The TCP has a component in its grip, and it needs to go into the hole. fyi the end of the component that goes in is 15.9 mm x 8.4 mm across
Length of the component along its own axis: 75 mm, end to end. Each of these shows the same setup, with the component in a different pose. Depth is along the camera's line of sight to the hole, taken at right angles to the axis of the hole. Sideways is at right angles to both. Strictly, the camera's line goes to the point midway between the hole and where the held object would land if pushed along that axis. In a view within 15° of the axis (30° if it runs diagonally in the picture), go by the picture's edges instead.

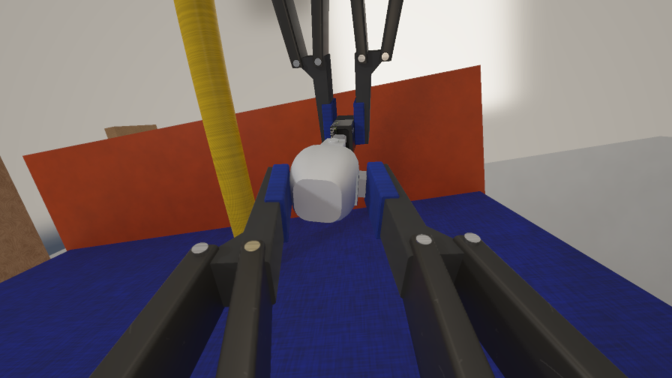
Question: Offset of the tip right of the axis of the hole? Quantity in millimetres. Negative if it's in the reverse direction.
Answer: -0.2

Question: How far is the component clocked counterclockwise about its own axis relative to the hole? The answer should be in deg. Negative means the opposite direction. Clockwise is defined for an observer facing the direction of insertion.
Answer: -4

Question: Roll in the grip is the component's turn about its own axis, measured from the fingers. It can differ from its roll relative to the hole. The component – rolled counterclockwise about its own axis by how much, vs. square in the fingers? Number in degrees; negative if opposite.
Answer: 0
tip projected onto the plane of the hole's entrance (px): [341, 141]
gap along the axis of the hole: 9.3 mm

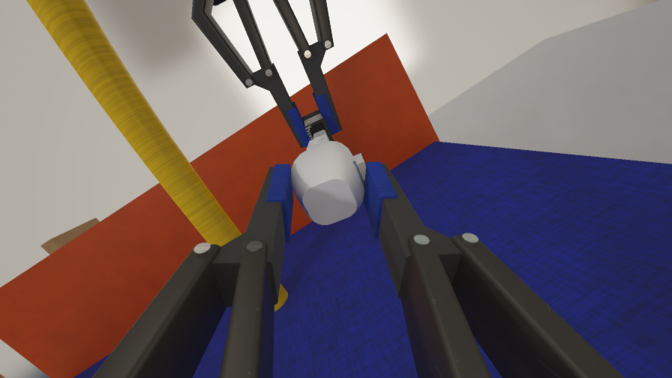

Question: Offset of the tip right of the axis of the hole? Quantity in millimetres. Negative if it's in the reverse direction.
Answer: 0.4

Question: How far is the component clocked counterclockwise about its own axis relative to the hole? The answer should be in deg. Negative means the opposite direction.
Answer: 1

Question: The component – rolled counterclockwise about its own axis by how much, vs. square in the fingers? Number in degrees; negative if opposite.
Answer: 23
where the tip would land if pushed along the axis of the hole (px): [320, 136]

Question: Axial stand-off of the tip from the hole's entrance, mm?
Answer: Hard to tell at this size: about 9 to 31 mm. A closer look would settle it.
